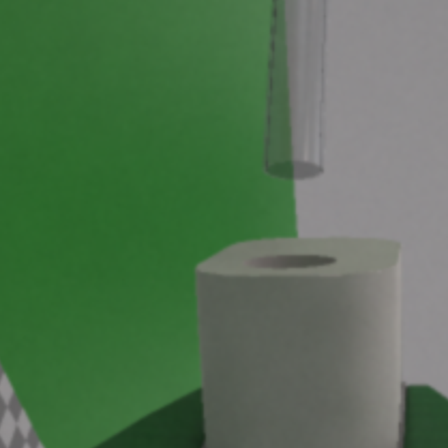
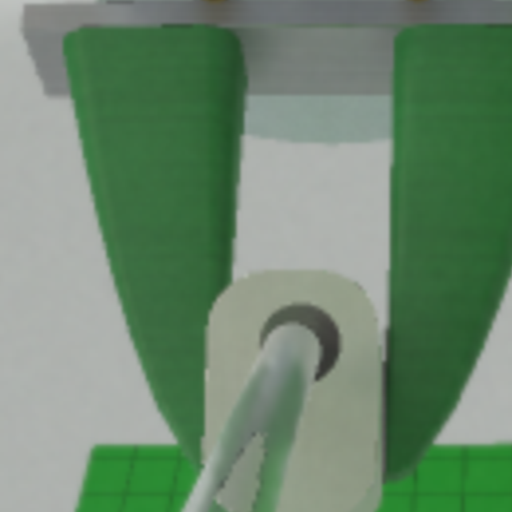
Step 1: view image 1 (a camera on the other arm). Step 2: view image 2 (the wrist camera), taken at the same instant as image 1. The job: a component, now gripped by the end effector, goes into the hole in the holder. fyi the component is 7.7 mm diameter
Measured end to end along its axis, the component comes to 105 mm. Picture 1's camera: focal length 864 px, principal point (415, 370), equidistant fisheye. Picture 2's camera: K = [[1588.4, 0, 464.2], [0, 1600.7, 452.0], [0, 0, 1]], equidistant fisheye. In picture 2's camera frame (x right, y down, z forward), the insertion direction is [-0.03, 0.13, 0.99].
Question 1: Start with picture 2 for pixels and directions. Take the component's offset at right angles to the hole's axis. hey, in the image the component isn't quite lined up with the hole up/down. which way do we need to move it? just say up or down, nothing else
up

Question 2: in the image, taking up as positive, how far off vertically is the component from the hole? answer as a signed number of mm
-3.3 mm

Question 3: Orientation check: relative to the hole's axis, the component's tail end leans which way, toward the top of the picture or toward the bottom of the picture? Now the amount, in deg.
21.9° down

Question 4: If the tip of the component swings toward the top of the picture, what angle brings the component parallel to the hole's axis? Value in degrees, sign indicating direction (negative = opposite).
-21.9
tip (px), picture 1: (293, 170)
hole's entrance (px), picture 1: (289, 261)
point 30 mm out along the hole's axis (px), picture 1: (287, 16)
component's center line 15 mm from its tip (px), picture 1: (297, 63)
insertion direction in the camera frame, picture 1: [0.00, 0.96, 0.27]
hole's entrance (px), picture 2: (299, 343)
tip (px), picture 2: (292, 351)
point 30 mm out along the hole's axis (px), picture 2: (281, 294)
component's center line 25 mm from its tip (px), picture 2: (277, 391)
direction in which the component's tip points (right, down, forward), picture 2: [-0.03, -0.25, 0.97]
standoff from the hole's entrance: 11.1 mm
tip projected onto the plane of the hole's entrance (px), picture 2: (298, 367)
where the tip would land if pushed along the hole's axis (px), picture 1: (294, 257)
